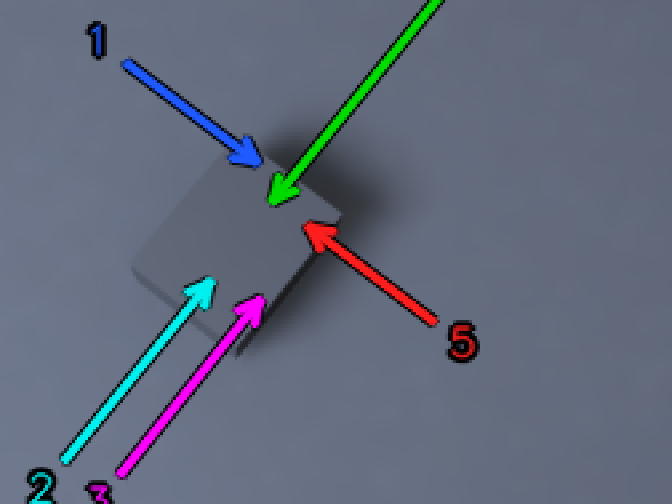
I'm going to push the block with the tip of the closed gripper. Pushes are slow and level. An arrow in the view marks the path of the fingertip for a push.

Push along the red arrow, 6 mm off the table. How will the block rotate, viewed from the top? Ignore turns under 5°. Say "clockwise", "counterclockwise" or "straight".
counterclockwise
